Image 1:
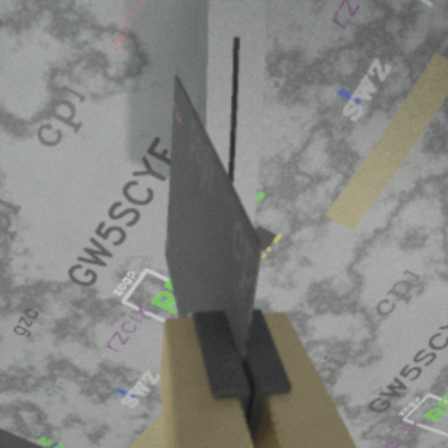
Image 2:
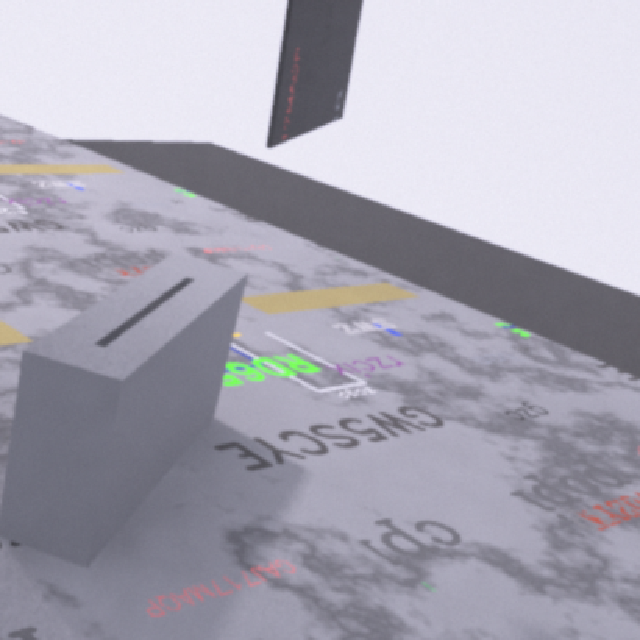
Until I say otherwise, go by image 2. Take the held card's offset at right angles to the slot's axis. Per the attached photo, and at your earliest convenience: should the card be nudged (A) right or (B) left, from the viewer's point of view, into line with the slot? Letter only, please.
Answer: B
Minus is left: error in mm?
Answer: 21.9 mm
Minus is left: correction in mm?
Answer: -21.9 mm
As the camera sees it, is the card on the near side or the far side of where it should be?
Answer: the near side
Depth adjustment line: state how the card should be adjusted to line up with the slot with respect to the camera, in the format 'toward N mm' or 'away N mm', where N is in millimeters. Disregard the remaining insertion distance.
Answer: away 4.7 mm
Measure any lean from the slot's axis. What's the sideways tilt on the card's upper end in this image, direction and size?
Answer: Left, 5°
